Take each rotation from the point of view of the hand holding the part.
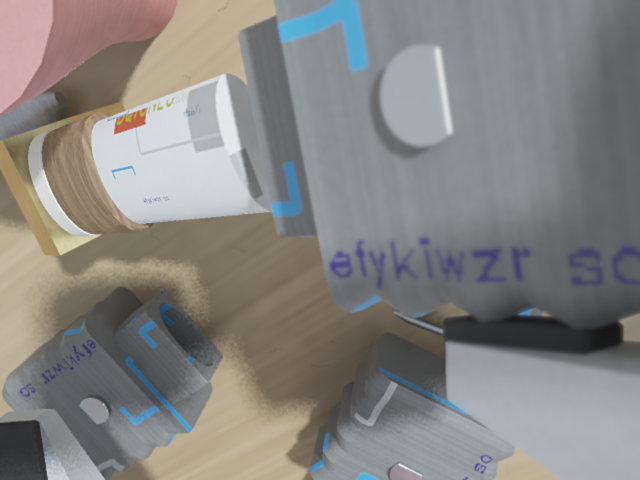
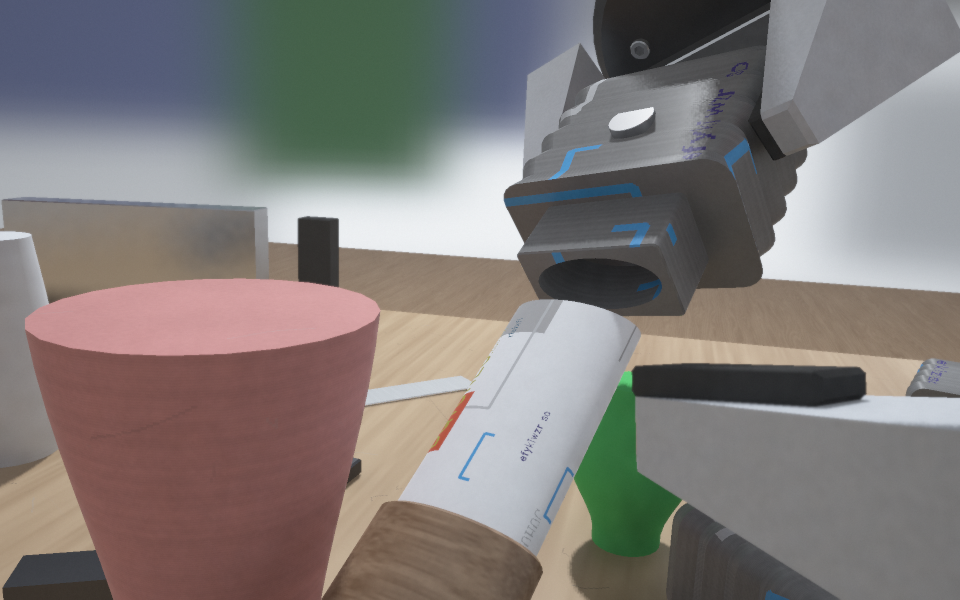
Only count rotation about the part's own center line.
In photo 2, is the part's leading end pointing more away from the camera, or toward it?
Toward
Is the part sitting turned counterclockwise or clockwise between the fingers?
Counterclockwise
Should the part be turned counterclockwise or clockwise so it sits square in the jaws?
Clockwise
